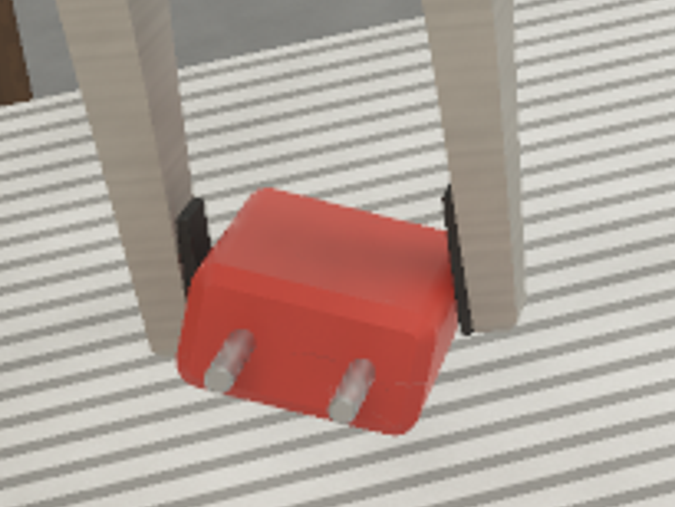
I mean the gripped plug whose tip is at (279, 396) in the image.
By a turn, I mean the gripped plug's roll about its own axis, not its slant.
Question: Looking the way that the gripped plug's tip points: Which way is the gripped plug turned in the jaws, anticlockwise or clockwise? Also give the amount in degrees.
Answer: 19 deg anticlockwise
